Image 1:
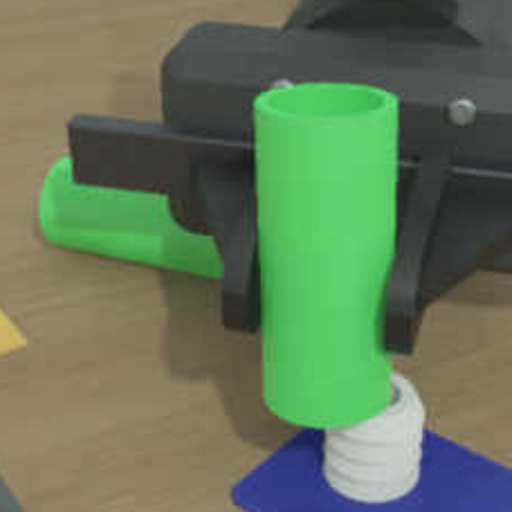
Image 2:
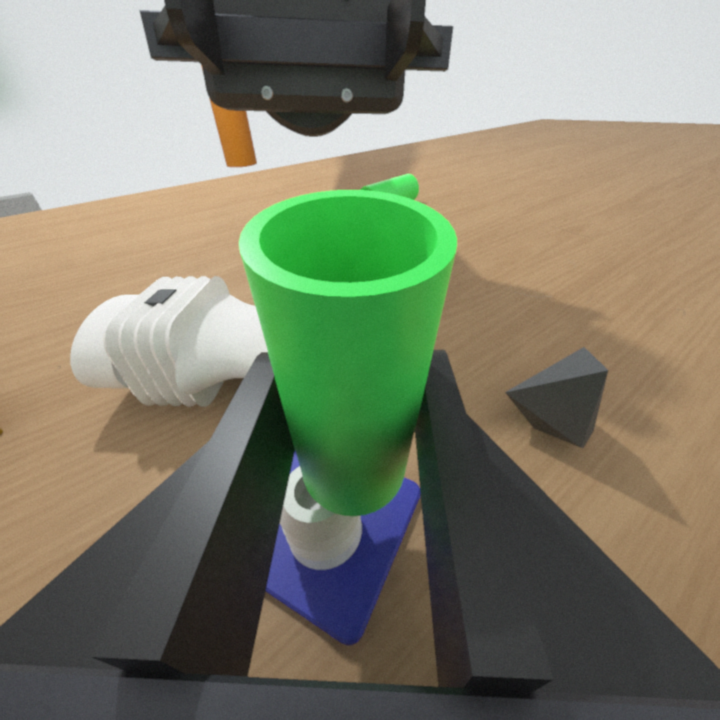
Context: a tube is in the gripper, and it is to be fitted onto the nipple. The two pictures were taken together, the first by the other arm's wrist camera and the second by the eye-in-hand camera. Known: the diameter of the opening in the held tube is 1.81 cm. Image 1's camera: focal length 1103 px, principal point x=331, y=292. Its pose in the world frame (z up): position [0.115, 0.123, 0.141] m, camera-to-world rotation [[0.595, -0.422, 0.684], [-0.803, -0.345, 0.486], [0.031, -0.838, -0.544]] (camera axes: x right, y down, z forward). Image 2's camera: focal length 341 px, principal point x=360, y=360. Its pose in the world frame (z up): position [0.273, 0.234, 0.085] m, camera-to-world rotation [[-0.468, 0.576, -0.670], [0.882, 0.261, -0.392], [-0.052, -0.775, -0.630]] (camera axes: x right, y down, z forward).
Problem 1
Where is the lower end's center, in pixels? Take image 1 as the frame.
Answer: x=327, y=395
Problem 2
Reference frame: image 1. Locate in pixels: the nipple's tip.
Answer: x=376, y=392
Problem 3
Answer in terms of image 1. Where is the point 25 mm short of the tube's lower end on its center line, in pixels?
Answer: x=326, y=263
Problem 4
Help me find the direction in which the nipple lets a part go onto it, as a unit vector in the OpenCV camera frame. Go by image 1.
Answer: [-0.03, 0.84, 0.54]
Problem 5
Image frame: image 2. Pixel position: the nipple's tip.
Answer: x=315, y=489
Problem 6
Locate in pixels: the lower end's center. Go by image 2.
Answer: x=353, y=463
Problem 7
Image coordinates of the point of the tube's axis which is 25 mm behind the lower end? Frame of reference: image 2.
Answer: x=352, y=392
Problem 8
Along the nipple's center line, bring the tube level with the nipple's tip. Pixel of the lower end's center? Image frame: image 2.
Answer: x=354, y=468
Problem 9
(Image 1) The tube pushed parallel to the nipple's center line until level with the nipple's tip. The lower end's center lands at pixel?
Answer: x=327, y=403
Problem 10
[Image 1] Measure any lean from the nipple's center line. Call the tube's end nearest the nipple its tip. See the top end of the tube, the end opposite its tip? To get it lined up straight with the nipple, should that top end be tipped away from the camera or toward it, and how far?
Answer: Toward the camera, 8 degrees.
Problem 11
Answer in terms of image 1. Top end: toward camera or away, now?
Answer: away
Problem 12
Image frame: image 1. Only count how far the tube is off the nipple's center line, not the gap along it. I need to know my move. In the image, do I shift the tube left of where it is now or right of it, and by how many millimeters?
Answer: Right of it, 8.5 mm
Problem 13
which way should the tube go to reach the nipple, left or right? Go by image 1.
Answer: right
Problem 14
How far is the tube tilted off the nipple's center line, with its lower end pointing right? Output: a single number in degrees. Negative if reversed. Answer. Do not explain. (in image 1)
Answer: 2
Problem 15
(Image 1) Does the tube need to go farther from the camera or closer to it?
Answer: Farther from the camera, by 3.9 mm.
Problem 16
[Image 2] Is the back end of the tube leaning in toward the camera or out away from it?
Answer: toward
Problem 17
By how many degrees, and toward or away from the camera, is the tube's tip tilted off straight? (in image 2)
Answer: 9 degrees, away from the camera.
